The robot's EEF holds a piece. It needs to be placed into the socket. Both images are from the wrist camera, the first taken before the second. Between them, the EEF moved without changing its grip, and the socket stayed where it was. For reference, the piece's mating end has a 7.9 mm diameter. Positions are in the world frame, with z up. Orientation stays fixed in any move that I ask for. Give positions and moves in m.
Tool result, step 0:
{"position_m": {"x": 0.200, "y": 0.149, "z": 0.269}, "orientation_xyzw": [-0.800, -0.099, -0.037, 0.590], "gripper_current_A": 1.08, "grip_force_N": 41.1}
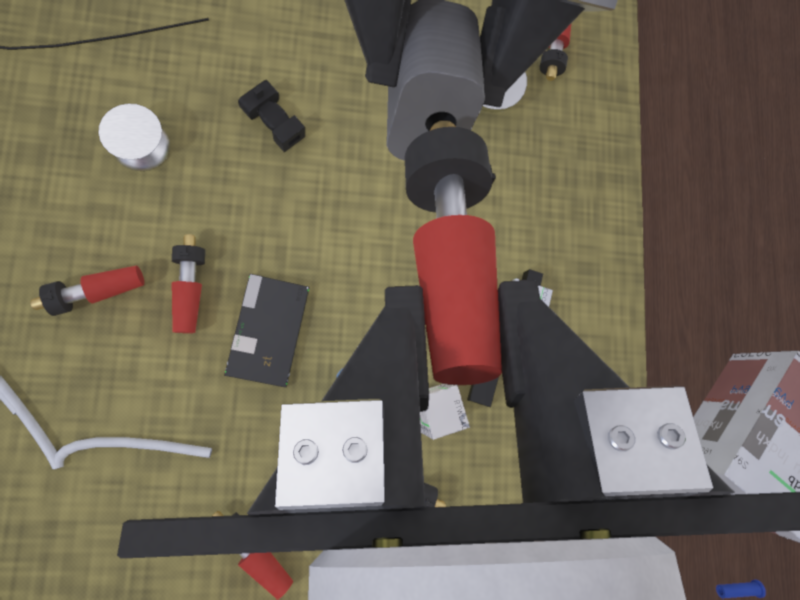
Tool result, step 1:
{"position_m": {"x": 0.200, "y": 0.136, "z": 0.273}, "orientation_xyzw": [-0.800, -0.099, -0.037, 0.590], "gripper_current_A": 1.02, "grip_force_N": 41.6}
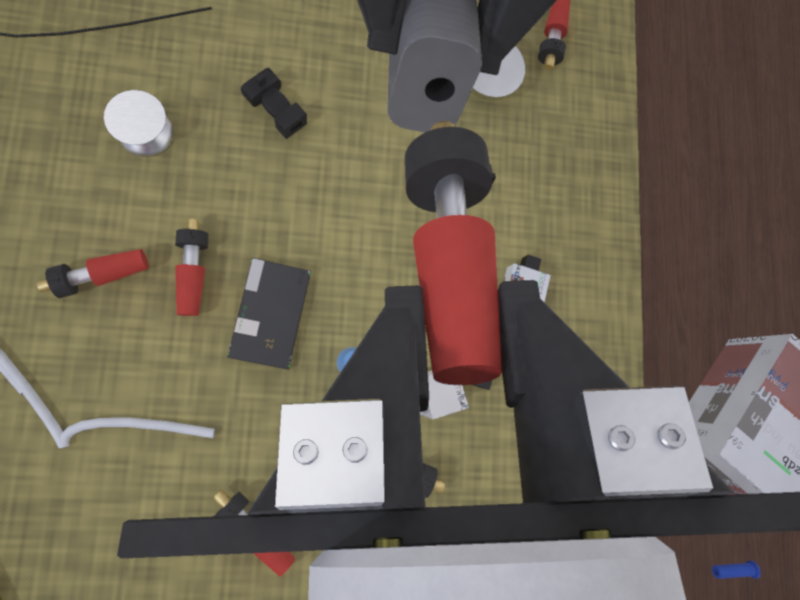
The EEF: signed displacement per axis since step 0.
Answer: {"x": 0.000, "y": -0.013, "z": 0.004}
